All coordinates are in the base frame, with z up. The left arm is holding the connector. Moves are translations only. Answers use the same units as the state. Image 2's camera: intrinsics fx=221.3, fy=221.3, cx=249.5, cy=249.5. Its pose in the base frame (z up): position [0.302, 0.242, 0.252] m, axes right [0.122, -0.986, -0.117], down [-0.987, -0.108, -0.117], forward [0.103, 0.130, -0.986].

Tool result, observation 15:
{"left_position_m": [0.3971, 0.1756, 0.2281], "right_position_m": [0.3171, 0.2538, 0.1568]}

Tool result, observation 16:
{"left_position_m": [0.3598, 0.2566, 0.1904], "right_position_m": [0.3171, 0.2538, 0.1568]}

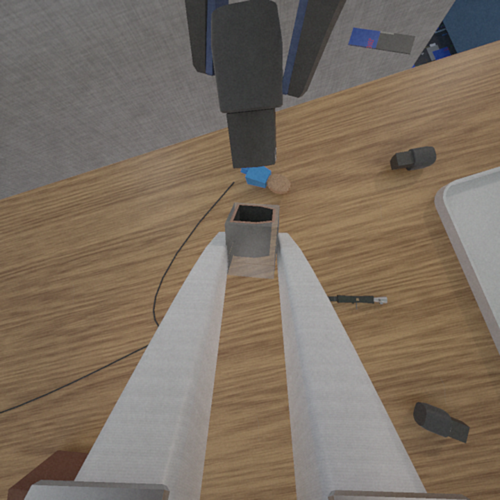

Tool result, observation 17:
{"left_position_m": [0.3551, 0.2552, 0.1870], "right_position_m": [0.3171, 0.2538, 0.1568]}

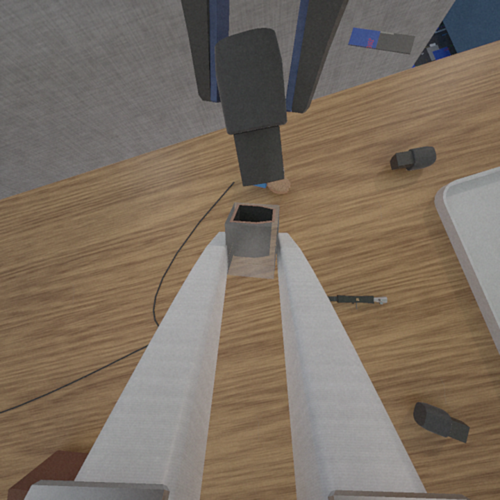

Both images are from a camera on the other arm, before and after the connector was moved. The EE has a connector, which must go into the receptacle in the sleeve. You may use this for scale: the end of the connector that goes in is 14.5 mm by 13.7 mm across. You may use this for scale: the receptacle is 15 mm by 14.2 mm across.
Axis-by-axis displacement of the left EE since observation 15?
[-0.0420, 0.0796, -0.0411]
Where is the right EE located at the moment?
[0.3171, 0.2538, 0.1568]
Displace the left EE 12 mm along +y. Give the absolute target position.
[0.3551, 0.2672, 0.1870]
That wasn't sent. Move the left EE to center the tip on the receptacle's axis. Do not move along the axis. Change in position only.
[-0.0003, 0.0033, 0.0003]
